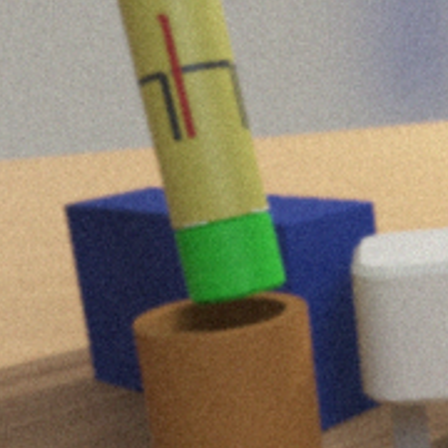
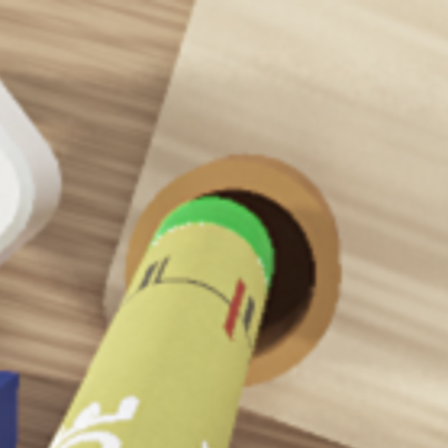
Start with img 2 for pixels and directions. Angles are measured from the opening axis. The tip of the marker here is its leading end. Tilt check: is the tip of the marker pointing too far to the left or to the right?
right

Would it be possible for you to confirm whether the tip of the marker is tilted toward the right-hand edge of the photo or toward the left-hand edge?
It is tilted toward the right-hand edge.

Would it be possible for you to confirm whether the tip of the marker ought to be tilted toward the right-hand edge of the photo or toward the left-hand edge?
It ought to be tilted toward the left-hand edge.

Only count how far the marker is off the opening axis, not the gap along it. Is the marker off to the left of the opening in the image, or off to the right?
It's off to the left.

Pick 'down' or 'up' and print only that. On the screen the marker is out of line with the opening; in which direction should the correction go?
down

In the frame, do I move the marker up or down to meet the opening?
down

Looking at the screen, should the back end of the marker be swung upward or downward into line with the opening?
upward
